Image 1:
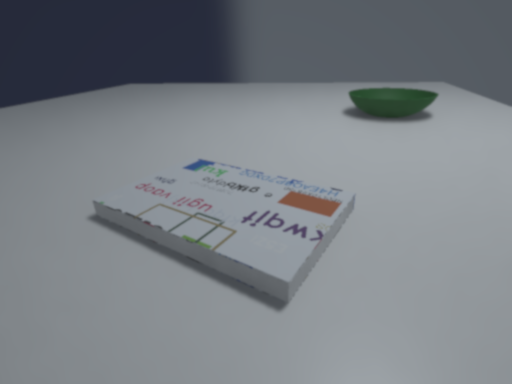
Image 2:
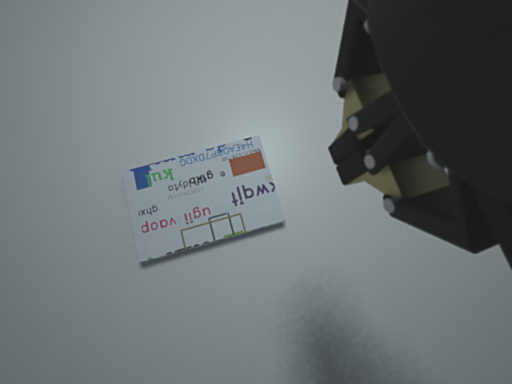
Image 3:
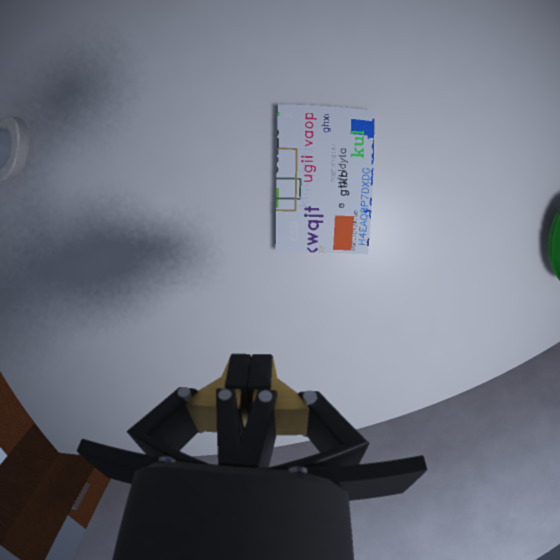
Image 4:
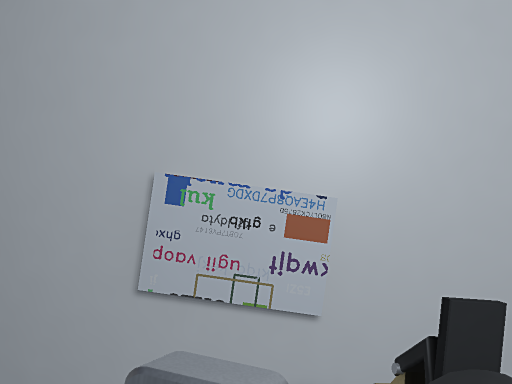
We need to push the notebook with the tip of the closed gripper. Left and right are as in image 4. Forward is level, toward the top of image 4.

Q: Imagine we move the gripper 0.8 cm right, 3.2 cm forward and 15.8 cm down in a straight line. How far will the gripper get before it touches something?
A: All the way
